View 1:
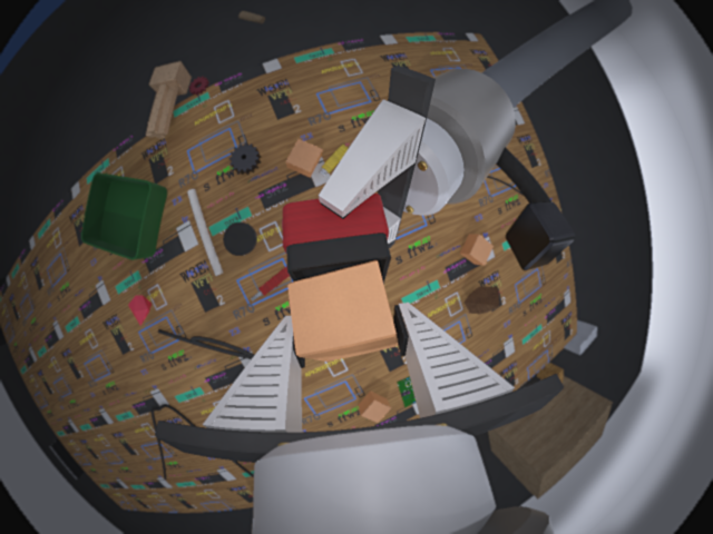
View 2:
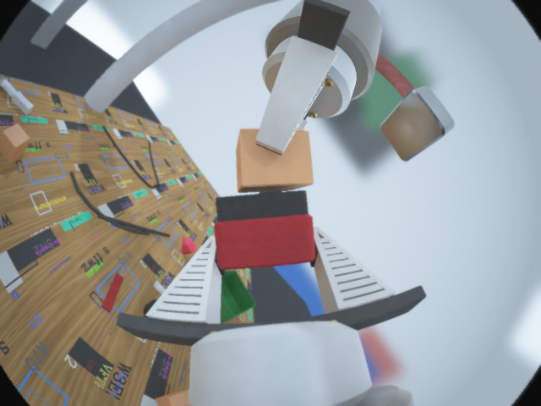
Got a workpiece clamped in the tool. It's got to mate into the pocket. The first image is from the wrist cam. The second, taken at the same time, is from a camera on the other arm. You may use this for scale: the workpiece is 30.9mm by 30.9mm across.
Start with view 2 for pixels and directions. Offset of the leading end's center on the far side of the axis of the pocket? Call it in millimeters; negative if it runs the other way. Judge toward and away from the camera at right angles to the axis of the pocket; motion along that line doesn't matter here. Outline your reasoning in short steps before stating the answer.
View 2: leading end at (271, 189), pocket at (261, 197)
View 1: leading end at (341, 286), pocket at (341, 282)
Let g be the gap along the axis, d the offset away from view 2's camera, and s the offset to the right in view 2
s ≈ 5.1 mm
In view 2 it looks 3.7 mm out along the axis: 1.0 g - 0.09 d = 3.7
In view 1 it looks -0.2 mm across the axis (right is positive): -1.0 d + 0.03 s = -0.2
Solving: g = 3.7 mm, d = 0.4 mm
Final answer: 0.4

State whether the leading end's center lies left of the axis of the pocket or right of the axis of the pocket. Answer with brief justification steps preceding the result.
Leading end at (271, 189), pocket at (261, 197)
Gap along the axis ≈ 3.8 mm
Pushed straight in, it lands at (271, 197)
Its miss has a component of 10.7 px right
Scale that way ≈ 2.07 px/mm
Offset = 10.7 / 2.07 = 5.2 mm
Final answer: right

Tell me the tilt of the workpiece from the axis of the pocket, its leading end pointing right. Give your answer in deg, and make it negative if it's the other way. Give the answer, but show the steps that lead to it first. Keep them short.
Leading end at (271, 189)
10 mm back along its center line: (269, 169)
If it were straight, that would be at (269, 169)
The difference has a component of 0.5 px right
At about 2.03 px/mm, that's 0.5 / 2.03 = 0.2 mm
Its back end leans asin(0.2 / 10) = 1° that way, so its leading end points left
Final answer: -1

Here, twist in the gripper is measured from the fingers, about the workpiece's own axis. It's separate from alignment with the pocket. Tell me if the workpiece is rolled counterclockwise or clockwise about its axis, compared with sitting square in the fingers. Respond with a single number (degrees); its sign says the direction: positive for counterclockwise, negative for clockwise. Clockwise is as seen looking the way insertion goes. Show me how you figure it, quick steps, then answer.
Across its leading end, its midline runs from (240, 190) to (299, 188)
Square in the fingers, that would run from (240, 191) to (301, 187)
So it's rolled about 11° counterclockwise
Final answer: 11

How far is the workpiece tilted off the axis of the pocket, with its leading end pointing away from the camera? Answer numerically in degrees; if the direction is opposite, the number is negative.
3

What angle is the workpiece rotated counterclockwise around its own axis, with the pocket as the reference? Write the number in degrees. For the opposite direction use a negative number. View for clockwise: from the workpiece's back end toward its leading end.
10
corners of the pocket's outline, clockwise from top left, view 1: (292, 271), (386, 259), (378, 289), (308, 299)
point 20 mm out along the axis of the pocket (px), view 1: (348, 330)
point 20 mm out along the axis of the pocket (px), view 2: (258, 157)
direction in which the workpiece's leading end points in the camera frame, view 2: [0.06, 1.00, -0.02]
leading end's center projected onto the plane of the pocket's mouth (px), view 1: (340, 277)

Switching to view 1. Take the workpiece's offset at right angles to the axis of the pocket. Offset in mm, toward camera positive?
5.2 mm
